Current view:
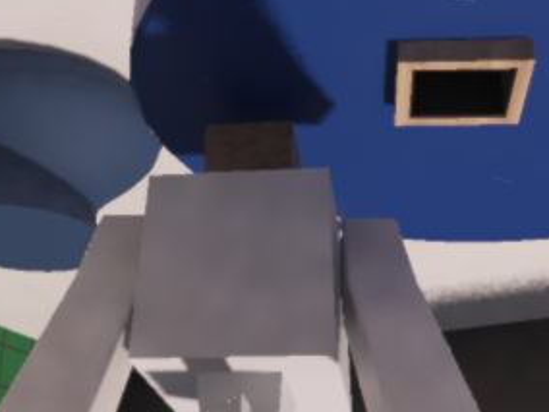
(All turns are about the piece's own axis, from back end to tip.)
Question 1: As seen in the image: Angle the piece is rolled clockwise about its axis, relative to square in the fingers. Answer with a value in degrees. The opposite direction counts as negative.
-7
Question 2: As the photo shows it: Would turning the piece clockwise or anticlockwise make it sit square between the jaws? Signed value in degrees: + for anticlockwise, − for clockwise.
-7
